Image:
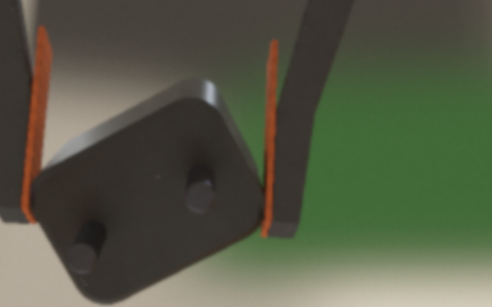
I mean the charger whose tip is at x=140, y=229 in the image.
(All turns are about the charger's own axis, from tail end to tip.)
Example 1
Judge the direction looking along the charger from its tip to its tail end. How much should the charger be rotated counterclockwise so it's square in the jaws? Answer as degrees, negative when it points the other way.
-31.0
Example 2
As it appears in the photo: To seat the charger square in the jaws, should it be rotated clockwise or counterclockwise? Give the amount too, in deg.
31.0° clockwise
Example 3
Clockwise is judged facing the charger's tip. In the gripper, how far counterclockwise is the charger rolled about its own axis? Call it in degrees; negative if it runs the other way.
+31.0
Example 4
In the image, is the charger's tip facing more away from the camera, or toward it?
Toward
